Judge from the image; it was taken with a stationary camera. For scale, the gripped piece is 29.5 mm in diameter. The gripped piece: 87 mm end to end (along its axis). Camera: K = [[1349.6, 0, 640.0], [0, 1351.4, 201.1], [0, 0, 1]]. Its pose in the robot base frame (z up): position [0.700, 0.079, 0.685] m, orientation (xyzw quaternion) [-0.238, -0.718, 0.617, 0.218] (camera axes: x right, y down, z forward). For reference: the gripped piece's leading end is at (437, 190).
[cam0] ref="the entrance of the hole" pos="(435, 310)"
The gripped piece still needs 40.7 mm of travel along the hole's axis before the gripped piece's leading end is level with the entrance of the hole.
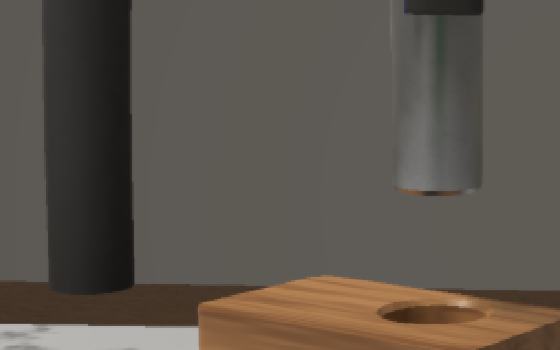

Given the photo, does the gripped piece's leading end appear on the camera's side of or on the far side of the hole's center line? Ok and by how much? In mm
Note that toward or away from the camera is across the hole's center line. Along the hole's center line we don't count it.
Unclear from this view: probably between 11.0 mm to the camera's side and 1.0 mm to the far side. A closer look or another angle would help.
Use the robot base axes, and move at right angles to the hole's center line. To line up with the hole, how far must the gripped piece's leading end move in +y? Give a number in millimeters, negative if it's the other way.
-1.7
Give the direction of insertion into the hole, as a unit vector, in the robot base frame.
[0.00, 0.00, -1.00]
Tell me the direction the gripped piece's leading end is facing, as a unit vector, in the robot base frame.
[0.00, 0.00, -1.00]
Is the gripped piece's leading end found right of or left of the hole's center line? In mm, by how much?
Right, 0.8 mm
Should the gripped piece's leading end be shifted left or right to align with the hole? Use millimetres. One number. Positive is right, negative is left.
-0.8
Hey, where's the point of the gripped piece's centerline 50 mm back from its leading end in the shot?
(437, 36)
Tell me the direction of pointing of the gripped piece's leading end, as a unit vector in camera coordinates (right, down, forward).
[-0.02, 0.99, 0.14]
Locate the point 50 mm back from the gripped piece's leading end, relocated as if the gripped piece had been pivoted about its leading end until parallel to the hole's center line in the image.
(437, 36)
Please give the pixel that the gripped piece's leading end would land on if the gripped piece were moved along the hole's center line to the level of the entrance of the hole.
(437, 311)
